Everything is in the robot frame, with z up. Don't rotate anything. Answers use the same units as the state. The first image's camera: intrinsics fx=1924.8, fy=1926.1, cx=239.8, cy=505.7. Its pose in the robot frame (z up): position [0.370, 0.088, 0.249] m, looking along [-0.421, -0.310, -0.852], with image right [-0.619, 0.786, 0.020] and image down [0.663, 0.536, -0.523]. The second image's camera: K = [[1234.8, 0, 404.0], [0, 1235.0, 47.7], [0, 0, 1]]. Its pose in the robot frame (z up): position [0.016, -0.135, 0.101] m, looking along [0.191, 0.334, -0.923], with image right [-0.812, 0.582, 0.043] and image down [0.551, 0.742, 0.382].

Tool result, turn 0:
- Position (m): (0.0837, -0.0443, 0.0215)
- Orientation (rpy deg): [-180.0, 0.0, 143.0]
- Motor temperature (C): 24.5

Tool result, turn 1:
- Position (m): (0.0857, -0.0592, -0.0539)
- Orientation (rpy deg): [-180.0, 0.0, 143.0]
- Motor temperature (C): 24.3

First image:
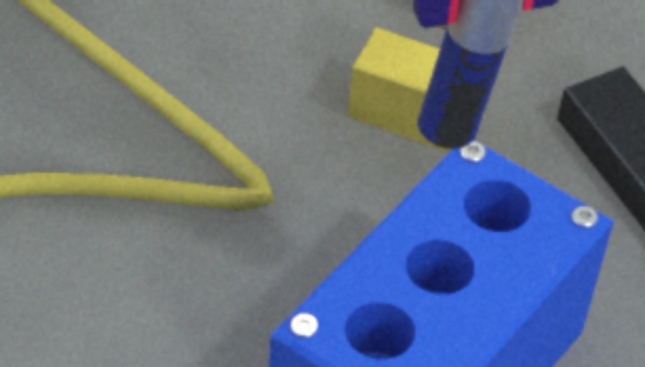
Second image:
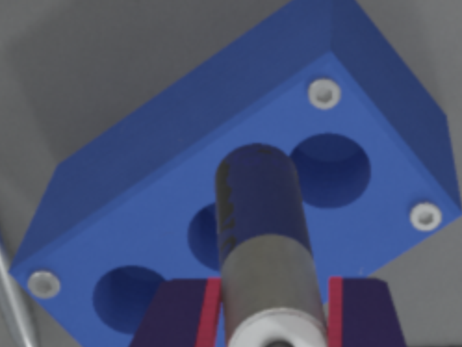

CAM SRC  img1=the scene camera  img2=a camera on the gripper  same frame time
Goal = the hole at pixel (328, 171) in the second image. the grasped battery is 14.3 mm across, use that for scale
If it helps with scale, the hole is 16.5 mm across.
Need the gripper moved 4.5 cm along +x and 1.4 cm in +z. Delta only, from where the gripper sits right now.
(0.0450, 0.0000, 0.0140)
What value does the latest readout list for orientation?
[-180.0, 0.0, 143.0]
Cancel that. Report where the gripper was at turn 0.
(0.0837, -0.0443, 0.0215)
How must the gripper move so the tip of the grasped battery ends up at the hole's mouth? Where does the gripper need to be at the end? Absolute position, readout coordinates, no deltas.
(0.0816, -0.0442, -0.0744)
